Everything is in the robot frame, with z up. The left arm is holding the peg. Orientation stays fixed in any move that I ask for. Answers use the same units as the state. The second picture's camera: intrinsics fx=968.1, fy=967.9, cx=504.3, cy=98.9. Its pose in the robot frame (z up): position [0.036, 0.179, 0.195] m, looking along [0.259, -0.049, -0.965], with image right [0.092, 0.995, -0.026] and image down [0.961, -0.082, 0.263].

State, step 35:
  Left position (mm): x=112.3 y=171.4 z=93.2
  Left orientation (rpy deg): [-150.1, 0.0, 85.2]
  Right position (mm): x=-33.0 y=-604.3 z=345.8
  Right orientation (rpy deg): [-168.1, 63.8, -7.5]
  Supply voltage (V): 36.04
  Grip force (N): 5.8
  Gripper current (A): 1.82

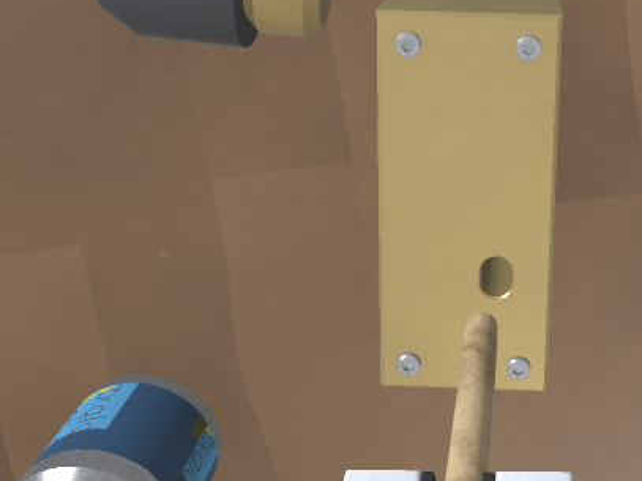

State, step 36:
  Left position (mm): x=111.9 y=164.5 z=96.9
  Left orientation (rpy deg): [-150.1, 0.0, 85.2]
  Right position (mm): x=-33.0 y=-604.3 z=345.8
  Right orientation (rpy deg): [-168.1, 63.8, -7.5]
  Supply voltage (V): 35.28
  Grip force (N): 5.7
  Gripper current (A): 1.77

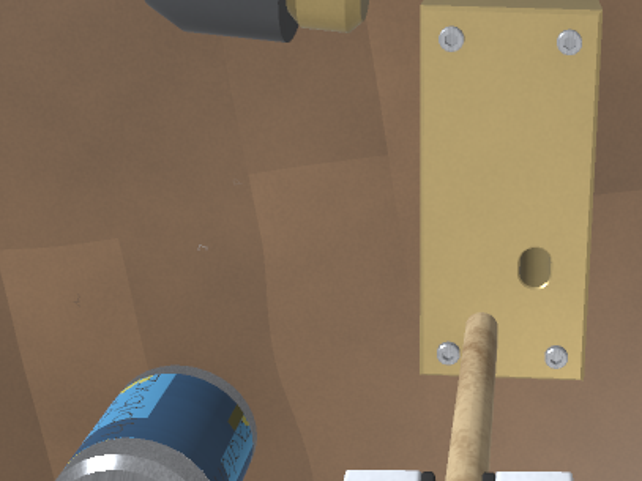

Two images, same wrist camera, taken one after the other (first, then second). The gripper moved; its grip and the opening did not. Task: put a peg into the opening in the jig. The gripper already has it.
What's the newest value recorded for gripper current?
1.77 A
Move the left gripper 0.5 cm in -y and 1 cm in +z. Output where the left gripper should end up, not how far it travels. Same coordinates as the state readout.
x=111.9 y=159.5 z=106.9
